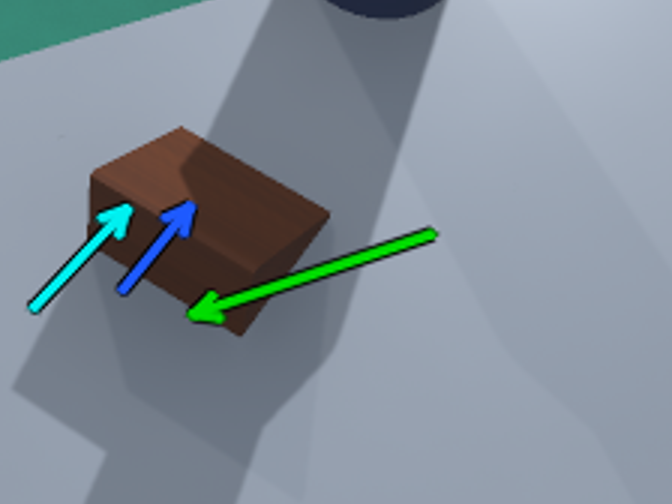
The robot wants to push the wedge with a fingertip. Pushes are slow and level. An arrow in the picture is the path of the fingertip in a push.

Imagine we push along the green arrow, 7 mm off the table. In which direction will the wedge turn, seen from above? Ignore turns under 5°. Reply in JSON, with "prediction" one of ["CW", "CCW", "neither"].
{"prediction": "CW"}
